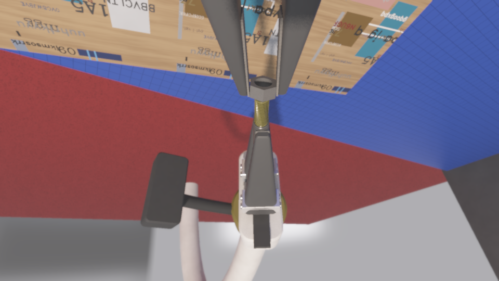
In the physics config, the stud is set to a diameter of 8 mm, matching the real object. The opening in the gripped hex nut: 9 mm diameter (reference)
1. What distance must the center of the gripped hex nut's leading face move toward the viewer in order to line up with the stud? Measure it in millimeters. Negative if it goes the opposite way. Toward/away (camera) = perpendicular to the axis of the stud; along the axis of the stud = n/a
-0.1
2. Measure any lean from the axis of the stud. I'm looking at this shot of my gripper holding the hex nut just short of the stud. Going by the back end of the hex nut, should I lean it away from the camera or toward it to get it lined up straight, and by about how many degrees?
Toward the camera, 17°
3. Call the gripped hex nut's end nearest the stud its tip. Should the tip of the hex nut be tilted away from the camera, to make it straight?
Yes
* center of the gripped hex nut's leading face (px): [262, 94]
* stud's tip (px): [261, 97]
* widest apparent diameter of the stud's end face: 15 px
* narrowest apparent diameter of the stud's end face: 11 px
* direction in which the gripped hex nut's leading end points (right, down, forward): [-0.05, 0.74, 0.67]
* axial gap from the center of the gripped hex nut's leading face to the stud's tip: 2.2 mm
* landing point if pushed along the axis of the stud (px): [262, 97]
